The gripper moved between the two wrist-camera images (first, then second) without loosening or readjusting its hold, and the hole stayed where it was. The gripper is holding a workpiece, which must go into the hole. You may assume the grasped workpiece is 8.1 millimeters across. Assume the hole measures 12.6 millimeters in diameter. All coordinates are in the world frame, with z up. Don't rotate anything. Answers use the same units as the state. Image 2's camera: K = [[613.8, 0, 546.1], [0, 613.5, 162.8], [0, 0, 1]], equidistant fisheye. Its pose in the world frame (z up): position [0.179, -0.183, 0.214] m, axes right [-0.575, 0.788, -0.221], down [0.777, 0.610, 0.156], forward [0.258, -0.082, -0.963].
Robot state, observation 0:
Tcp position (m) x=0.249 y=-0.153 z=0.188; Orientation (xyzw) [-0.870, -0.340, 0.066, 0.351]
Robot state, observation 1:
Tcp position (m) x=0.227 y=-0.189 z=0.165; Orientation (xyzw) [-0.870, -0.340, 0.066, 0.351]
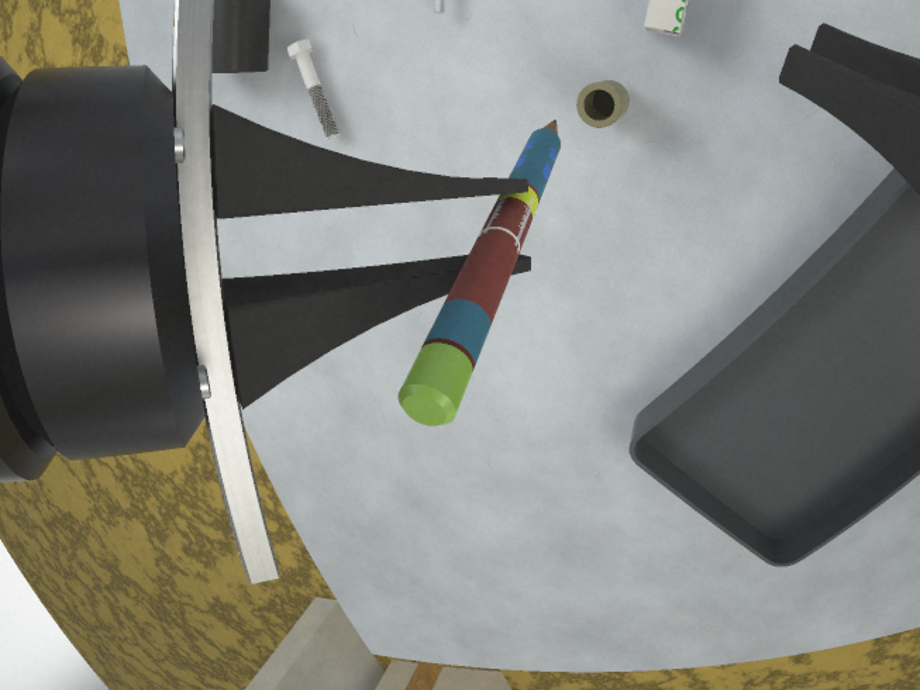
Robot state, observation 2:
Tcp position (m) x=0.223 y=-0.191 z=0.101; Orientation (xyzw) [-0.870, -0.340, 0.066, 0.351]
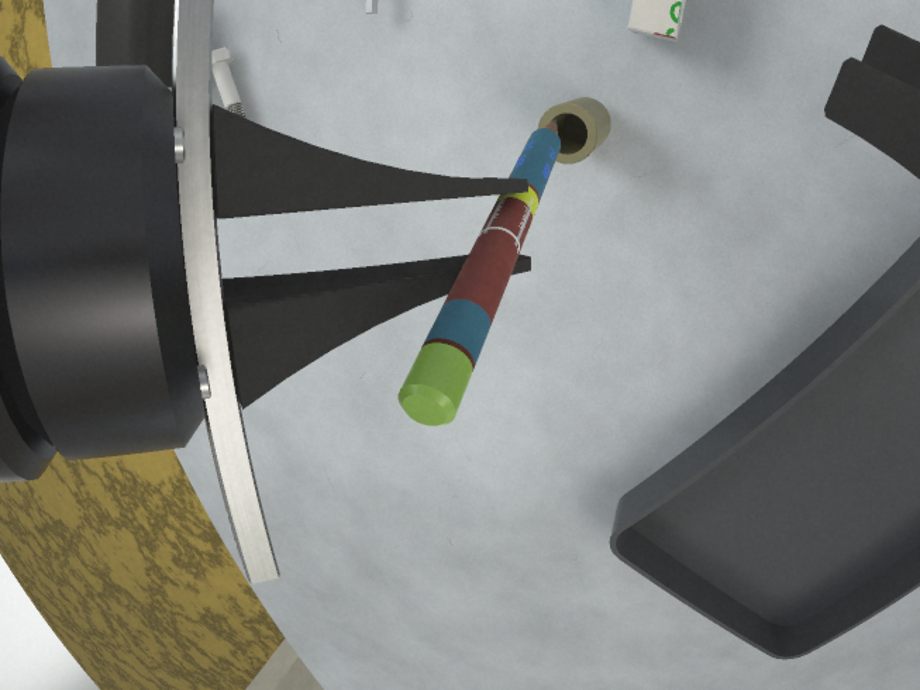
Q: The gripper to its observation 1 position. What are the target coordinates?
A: x=0.227 y=-0.189 z=0.165
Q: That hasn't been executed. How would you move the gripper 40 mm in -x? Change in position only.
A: x=-0.040 y=0.000 z=0.000
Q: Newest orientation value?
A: [-0.870, -0.340, 0.066, 0.351]
